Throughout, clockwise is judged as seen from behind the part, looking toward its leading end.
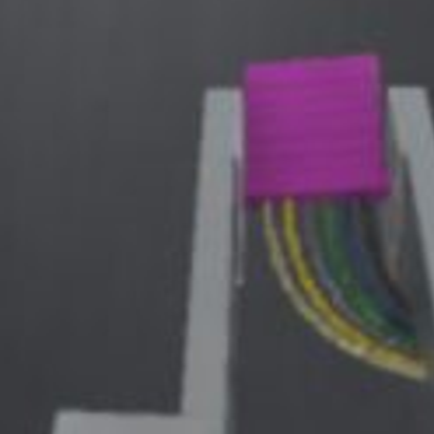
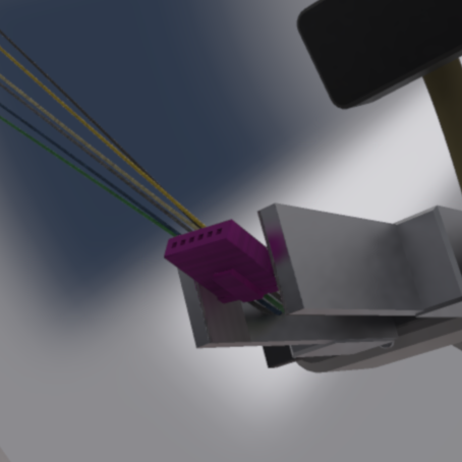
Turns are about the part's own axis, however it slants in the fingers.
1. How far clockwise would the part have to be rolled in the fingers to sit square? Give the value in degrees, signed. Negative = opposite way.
9
